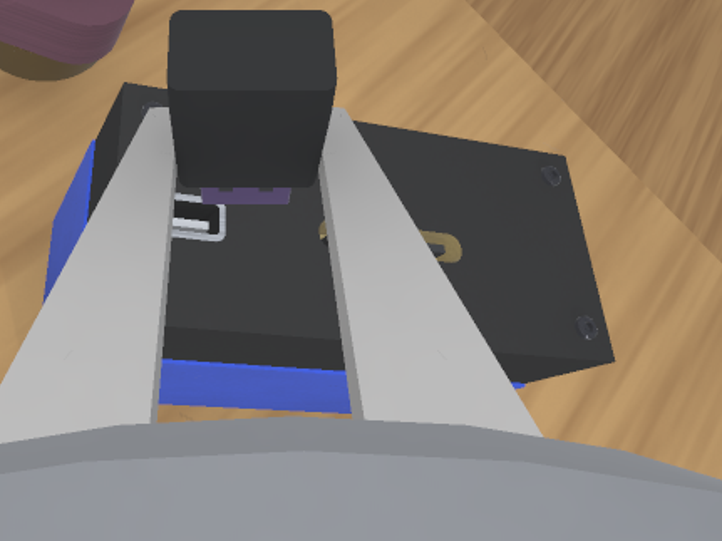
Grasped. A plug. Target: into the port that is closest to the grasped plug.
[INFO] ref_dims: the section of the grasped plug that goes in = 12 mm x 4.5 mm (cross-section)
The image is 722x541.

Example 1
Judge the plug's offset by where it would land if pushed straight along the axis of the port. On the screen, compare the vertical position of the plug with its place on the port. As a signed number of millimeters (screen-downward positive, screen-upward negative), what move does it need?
-3.9 mm

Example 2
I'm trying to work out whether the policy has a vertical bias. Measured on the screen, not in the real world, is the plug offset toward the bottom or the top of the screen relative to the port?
Bottom

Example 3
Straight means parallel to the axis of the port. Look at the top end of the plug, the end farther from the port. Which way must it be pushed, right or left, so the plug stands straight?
Right

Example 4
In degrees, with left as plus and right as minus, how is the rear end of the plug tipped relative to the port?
+19°

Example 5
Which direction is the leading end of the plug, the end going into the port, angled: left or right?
right

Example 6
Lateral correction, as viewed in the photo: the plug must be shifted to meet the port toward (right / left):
Left
